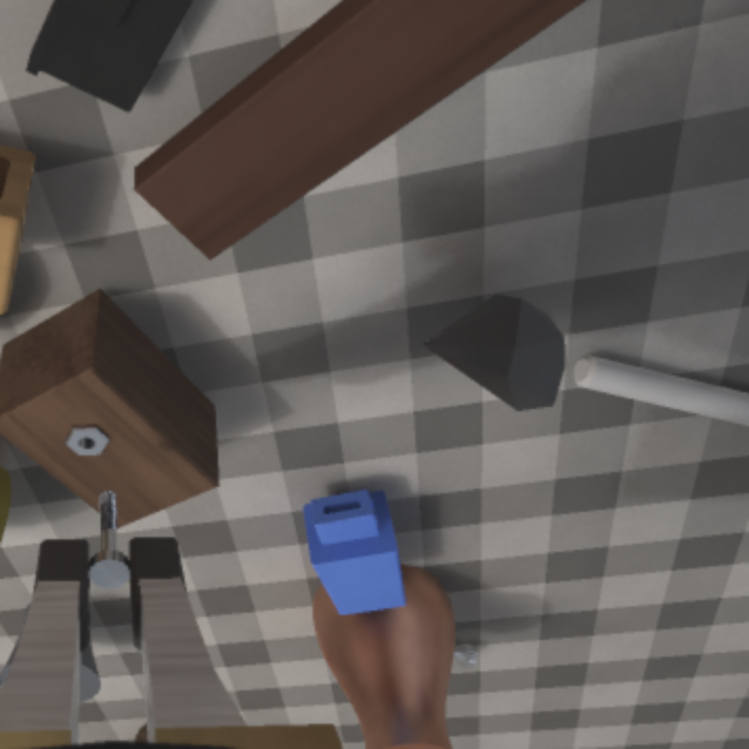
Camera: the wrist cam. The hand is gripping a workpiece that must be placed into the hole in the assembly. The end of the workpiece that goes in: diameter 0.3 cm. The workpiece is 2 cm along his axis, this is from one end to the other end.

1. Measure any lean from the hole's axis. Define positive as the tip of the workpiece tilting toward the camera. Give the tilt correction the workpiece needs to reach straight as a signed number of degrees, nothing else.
11
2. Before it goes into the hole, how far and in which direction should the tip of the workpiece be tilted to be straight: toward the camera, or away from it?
11° toward the camera
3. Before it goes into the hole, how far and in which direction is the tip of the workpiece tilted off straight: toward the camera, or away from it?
11° away from the camera
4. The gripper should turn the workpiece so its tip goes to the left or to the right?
So the tip goes to the right.
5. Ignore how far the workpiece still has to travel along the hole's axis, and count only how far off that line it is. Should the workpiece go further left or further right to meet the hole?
left
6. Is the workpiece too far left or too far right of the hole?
right
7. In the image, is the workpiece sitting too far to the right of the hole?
Yes
